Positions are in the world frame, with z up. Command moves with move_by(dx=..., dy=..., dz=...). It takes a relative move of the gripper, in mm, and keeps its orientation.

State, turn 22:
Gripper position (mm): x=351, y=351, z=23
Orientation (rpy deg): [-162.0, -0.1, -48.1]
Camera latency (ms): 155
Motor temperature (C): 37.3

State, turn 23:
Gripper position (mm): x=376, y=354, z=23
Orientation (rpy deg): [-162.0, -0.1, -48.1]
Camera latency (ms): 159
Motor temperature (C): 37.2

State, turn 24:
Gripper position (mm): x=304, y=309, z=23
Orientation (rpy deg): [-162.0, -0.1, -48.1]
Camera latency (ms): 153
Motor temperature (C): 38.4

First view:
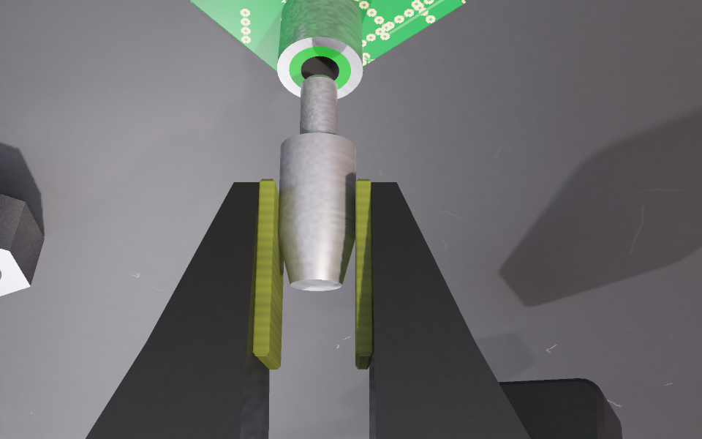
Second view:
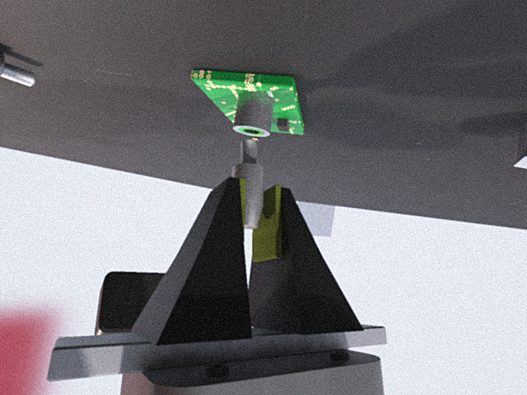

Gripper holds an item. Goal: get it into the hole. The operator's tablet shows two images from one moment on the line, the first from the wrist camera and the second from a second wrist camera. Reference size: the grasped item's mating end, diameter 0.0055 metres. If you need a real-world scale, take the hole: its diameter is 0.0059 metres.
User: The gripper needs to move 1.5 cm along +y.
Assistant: move_by(dx=0, dy=15, dz=0)
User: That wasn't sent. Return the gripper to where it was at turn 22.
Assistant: move_by(dx=47, dy=42, dz=0)
